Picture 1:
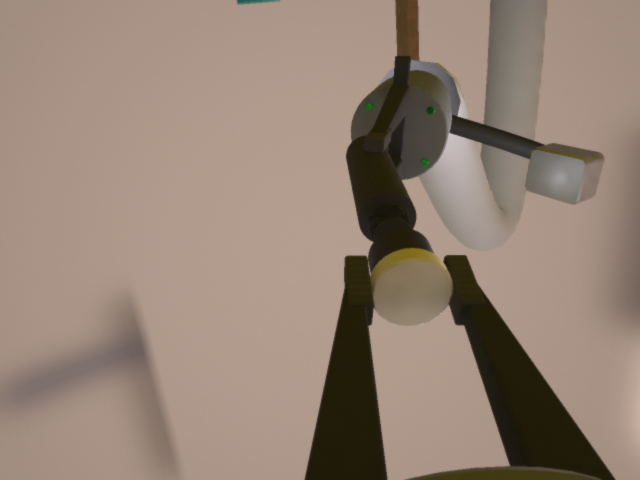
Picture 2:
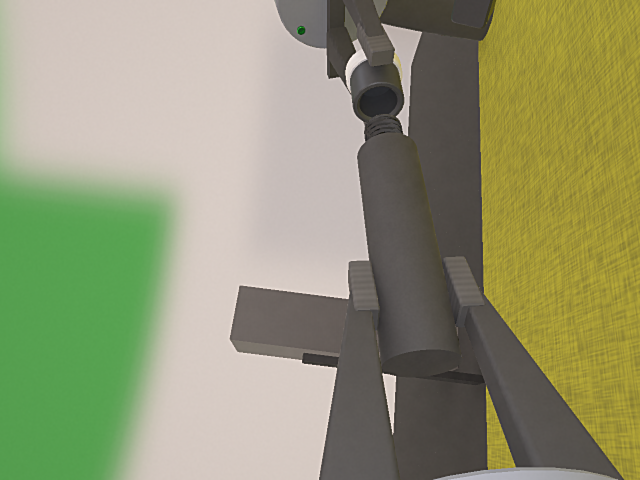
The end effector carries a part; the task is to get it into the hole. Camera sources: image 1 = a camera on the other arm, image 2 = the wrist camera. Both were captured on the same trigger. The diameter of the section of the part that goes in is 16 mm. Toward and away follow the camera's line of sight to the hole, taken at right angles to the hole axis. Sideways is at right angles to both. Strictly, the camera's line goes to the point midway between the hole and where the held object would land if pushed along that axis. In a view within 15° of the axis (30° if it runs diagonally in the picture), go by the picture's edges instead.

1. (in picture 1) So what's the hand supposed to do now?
It's lined up and straight, so push it straight in.

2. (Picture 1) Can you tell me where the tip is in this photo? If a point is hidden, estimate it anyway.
(393, 236)

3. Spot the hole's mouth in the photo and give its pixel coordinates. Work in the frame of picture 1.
(399, 255)

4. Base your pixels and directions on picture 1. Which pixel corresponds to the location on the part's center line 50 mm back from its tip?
(377, 188)

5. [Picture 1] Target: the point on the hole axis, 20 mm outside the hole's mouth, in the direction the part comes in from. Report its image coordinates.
(391, 230)

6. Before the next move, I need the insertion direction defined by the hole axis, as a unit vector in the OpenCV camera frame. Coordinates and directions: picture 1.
[0.01, 0.48, -0.88]

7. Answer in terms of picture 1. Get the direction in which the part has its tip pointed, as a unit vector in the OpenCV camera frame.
[0.01, 0.48, -0.88]

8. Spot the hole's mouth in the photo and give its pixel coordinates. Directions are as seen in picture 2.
(378, 104)

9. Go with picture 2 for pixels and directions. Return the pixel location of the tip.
(382, 127)

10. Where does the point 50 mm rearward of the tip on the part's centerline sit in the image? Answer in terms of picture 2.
(398, 223)

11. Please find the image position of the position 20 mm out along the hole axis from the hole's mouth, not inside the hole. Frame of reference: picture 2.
(383, 136)

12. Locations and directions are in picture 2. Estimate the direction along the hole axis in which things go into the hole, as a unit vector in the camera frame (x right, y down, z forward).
[-0.04, -0.83, 0.55]

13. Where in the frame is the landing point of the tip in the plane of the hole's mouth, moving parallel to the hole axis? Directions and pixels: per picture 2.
(378, 104)

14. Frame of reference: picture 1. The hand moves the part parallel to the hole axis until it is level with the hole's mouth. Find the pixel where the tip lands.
(399, 255)
